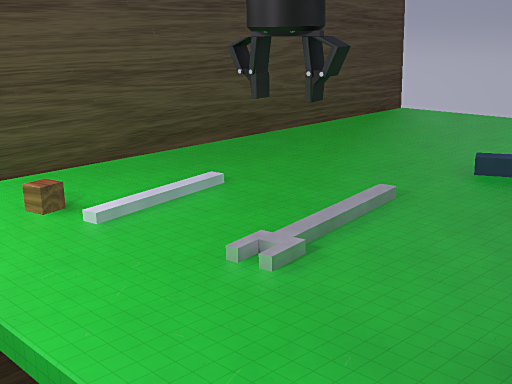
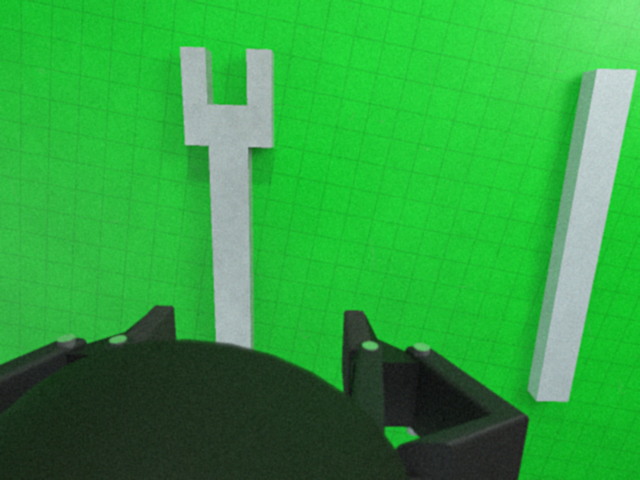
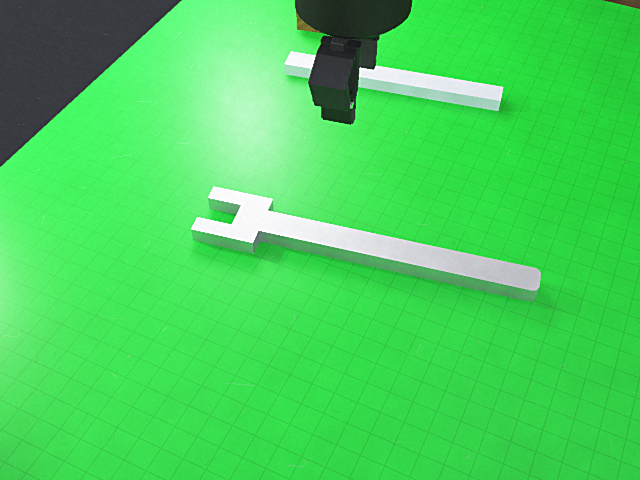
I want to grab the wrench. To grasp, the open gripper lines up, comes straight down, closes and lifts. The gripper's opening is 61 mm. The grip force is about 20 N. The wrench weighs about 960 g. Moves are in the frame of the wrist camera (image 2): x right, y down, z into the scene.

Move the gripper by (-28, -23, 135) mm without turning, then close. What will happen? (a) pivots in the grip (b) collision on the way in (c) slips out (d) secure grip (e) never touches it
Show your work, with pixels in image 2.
Open fingertips: (205, 257) and (291, 259)
Their height above the table: 5 mm
Way in: clear.
The fingers overlap it by 9 mm from their tips.
Width at the pads: 24 mm
Once gripped, the pads press on it head-on.
Weight: about 960 g
Center of mass: (233, 259), 1 mm horizontally from the middle of where it's gripped
The pads can hold that.
Answer: d

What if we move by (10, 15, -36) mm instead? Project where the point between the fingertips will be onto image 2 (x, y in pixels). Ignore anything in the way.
(276, 422)

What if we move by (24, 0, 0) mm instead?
(325, 338)

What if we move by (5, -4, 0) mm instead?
(273, 326)

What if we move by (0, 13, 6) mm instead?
(261, 368)
